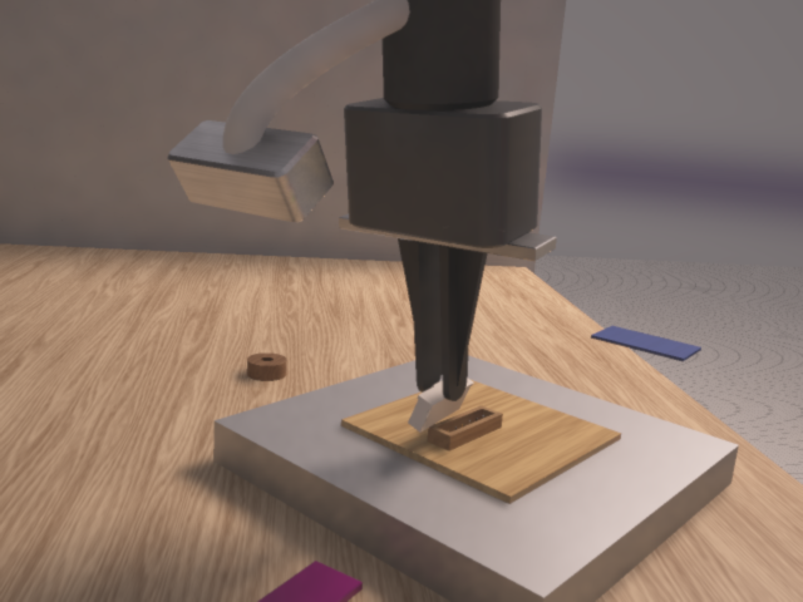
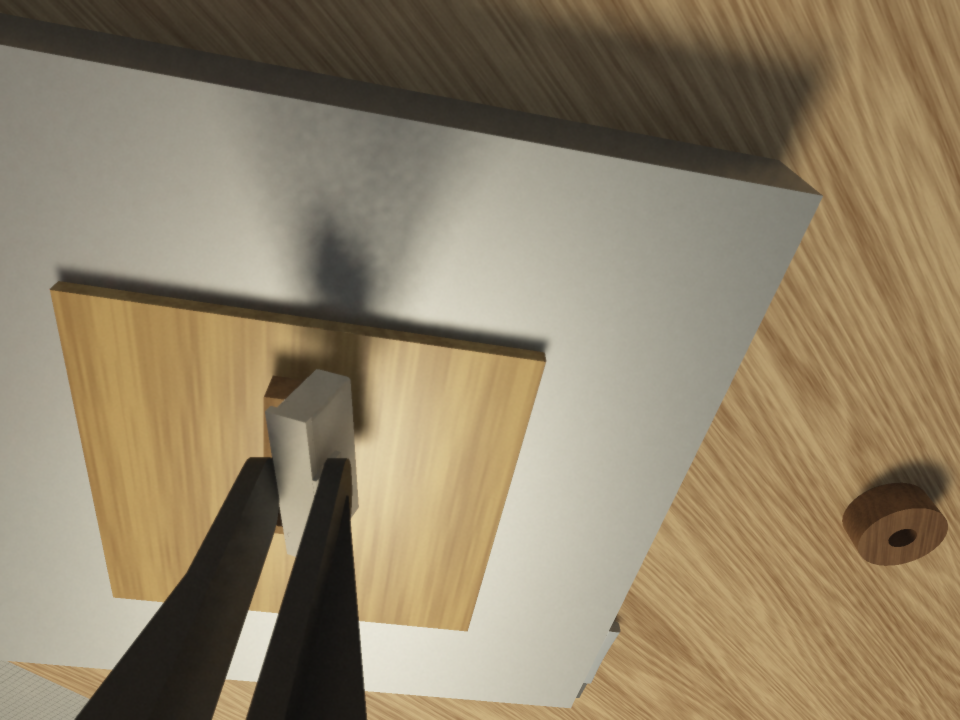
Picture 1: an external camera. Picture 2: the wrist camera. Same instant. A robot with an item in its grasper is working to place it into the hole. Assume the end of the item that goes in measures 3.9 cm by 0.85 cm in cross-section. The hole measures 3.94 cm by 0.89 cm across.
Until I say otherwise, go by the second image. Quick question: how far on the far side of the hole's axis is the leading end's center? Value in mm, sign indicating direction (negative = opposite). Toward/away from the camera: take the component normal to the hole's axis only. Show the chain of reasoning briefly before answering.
The second image: leading end at [339, 442], hole at [294, 473]
The first image: leading end at [434, 415], hole at [466, 420]
Let g be the gap along the axis, d the offset away from the second image's camera, and s the offset to the right in the second image
s ≈ 8.1 mm
In the second image it looks -9.1 mm out along the axis: 0.72 g + 0.7 d - 0.02 s = -9.1
In the first image it looks -16.7 mm across the axis (right is positive): 0.69 d - 0.72 s = -16.7
Solving: g = 2.9 mm, d = -15.8 mm
So: -15.8
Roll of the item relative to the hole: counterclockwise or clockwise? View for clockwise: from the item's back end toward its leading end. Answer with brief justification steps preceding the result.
Across its leading end, its midline runs from [322, 437] to [355, 447]
Matched to the hole, that would run from [322, 436] to [355, 449]
So it's rolled about 8° counterclockwise
So: counterclockwise
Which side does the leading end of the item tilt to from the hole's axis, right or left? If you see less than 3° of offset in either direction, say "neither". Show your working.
Leading end at [339, 442]
10 mm back along its center line: [315, 470]
If it were straight, that would be at [331, 473]
The difference has a component of 16.0 px left
At about 4.68 px/mm, that's 16.0 / 4.68 = 3.4 mm
Its back end leans asin(3.4 / 10) = 20° that way, so its leading end points right
So: right
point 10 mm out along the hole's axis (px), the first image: [468, 402]
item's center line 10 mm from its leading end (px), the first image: [441, 400]
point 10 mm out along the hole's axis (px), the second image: [284, 504]
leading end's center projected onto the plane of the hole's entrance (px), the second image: [340, 434]
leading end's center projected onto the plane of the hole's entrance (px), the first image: [434, 420]
